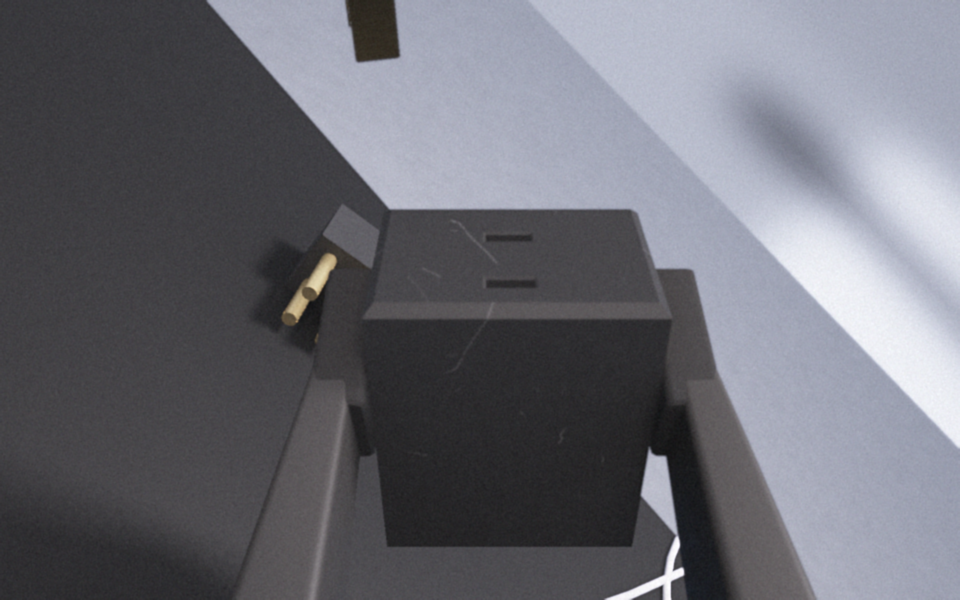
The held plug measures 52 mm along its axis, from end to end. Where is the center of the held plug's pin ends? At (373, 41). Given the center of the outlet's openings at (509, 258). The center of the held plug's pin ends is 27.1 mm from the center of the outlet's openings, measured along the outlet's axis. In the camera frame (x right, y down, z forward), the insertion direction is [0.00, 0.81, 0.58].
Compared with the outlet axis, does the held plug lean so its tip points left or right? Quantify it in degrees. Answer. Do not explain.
right, 2°
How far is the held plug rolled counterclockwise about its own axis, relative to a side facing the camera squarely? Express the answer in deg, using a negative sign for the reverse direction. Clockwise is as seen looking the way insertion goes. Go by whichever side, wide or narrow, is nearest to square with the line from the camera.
3
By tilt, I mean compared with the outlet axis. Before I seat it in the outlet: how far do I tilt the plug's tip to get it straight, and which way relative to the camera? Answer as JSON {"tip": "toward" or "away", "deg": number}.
{"tip": "toward", "deg": 6}
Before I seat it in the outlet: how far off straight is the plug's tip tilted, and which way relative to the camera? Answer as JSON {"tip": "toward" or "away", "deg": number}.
{"tip": "away", "deg": 6}
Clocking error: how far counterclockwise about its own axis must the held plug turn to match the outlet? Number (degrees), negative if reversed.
-12
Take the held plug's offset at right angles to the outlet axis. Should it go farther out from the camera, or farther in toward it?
Farther in toward the camera, 18 mm.
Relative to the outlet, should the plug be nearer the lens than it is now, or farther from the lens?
Nearer
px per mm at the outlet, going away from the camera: 3.6
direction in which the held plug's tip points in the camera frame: [0.02, 0.75, 0.66]
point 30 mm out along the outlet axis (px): (513, 59)
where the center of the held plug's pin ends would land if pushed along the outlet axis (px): (386, 204)
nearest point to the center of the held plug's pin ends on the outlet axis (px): (513, 81)
